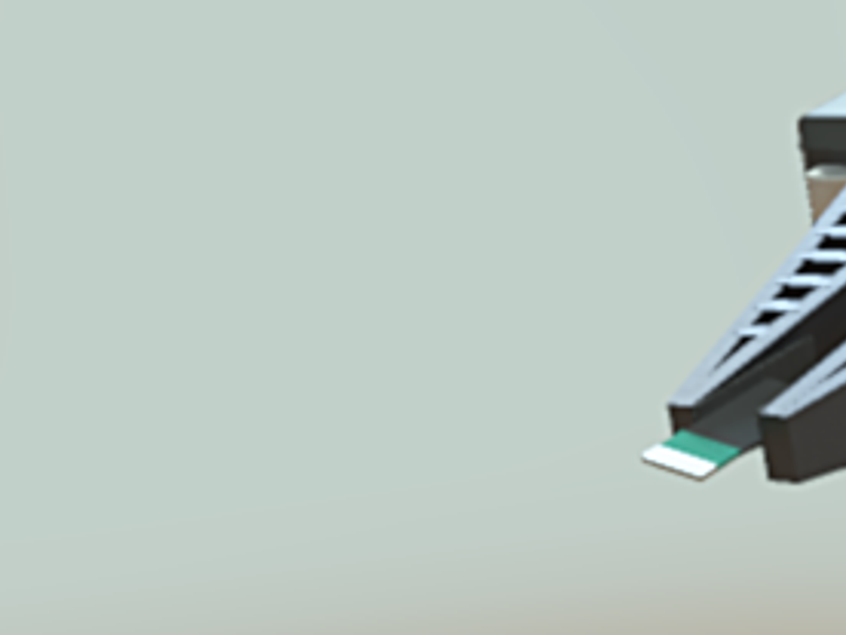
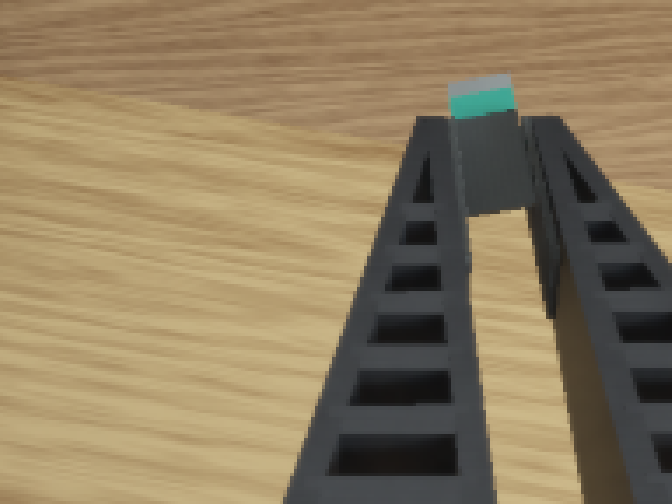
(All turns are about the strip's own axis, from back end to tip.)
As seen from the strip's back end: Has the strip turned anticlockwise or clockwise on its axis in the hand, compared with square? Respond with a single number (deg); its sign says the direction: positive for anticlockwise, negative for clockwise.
+12
